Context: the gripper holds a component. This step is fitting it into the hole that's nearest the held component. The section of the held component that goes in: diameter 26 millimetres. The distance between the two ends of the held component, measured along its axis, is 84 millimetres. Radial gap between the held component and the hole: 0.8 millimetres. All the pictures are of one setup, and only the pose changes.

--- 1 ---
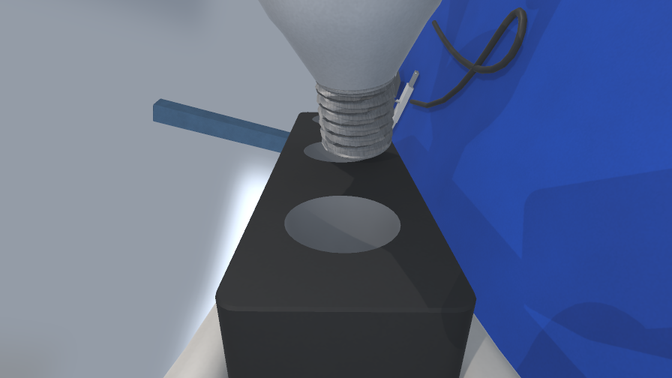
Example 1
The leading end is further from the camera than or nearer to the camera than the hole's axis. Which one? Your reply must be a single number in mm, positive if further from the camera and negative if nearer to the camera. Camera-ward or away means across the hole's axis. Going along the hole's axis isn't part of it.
-6.3
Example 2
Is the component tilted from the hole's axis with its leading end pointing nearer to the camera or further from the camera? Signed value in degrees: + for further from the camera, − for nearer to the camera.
19
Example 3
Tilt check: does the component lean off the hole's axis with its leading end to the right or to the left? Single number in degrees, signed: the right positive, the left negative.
4
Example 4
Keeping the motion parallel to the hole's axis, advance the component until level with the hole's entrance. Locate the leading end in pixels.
(356, 155)

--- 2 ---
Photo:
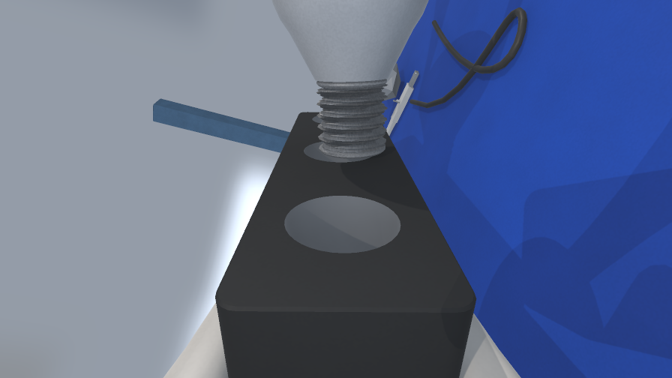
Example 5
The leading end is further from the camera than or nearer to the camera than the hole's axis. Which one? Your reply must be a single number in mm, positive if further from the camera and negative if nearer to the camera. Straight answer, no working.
-1.1
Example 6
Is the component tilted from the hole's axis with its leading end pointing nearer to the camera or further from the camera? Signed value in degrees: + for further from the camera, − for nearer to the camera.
-2
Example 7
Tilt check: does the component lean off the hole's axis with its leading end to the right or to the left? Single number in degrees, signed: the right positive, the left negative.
2
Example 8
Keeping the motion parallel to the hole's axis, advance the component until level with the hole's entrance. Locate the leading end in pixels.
(352, 151)

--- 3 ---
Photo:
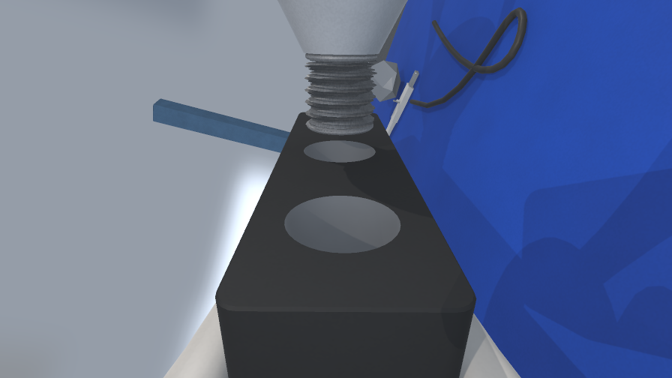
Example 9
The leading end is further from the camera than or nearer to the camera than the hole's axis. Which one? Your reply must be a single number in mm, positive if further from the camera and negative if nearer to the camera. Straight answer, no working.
0.0
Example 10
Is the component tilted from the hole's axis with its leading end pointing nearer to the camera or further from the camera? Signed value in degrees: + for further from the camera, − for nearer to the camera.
0
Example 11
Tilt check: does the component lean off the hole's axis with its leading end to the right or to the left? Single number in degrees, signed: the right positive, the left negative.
0
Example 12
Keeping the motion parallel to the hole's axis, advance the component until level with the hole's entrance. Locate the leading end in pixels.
(339, 150)

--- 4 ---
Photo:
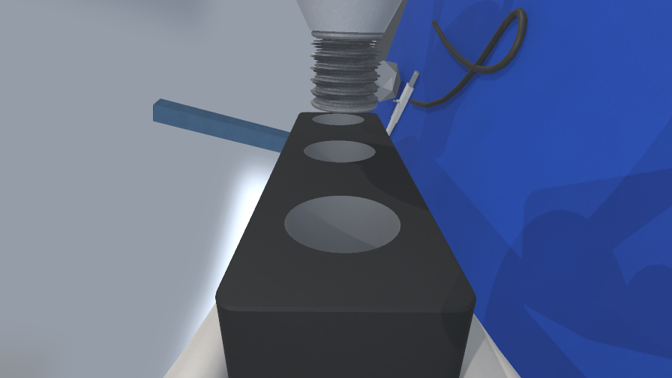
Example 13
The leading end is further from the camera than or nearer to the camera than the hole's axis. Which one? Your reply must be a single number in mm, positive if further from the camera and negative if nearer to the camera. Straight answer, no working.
5.0
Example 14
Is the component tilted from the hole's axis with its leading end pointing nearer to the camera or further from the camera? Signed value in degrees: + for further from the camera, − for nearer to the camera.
2
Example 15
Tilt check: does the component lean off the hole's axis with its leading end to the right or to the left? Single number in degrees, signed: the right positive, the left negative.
-1
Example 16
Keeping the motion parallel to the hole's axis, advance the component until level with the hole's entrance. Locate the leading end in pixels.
(343, 146)

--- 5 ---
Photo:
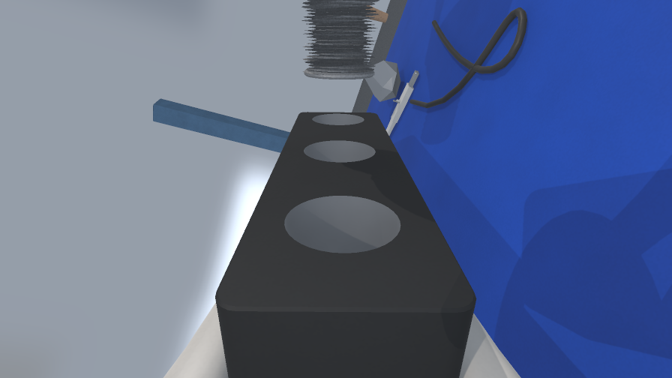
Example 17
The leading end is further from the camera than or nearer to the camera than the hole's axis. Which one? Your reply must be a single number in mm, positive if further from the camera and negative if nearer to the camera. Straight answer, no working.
0.5
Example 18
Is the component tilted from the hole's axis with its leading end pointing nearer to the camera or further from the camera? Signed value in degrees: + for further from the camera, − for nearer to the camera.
0
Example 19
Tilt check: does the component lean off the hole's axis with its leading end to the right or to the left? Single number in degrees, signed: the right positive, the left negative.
0
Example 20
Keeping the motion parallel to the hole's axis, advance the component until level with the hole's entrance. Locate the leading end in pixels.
(338, 149)

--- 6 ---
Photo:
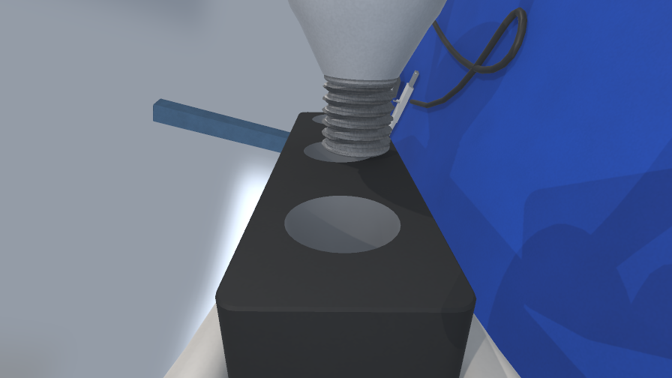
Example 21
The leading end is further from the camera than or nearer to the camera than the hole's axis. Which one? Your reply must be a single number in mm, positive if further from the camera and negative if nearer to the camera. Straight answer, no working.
-3.2
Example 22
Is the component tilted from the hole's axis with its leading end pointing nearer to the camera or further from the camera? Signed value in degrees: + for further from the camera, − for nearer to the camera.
2
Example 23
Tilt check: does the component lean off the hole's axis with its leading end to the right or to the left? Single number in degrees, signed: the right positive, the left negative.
-2
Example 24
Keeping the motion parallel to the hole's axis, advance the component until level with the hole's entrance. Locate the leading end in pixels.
(355, 153)

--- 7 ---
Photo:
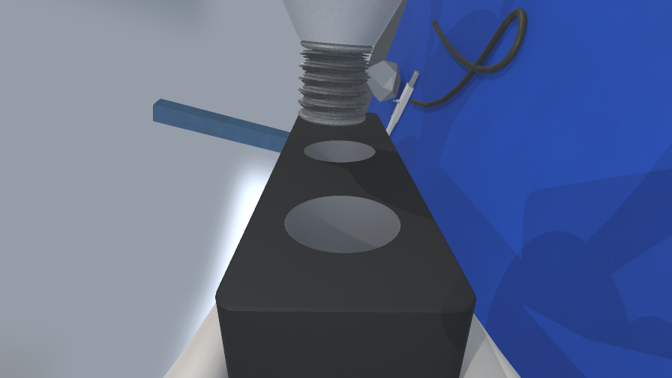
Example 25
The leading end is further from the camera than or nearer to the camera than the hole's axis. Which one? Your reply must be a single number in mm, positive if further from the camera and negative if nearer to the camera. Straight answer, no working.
0.6
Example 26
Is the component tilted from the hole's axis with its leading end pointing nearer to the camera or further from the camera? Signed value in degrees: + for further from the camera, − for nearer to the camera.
1
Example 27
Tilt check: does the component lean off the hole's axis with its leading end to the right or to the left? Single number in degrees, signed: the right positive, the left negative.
-4
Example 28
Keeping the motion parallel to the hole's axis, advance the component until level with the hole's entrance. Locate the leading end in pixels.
(331, 149)

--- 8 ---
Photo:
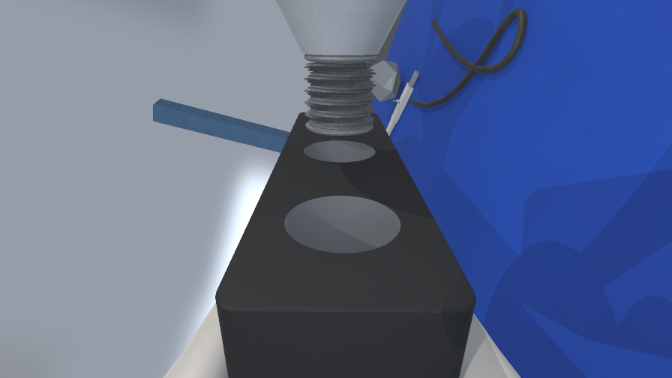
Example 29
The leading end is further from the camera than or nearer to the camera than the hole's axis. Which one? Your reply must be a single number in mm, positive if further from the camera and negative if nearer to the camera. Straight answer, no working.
-0.5
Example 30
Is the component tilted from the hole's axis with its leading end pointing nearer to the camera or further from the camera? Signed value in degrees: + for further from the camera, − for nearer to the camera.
0
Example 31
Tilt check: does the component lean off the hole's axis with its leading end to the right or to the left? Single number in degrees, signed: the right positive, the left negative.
0
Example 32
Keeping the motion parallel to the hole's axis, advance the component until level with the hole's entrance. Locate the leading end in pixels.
(339, 150)
